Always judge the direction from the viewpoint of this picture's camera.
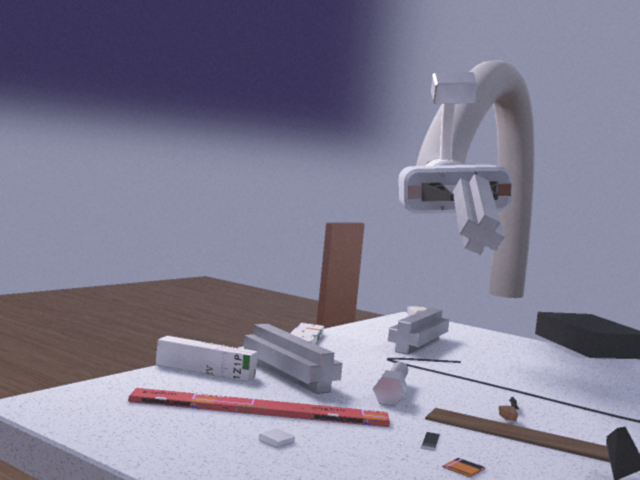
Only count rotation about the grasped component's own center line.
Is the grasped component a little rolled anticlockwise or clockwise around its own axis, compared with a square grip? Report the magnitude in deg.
clockwise, 25.7°
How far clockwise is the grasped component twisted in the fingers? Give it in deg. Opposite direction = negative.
25.7
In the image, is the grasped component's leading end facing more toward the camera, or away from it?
toward
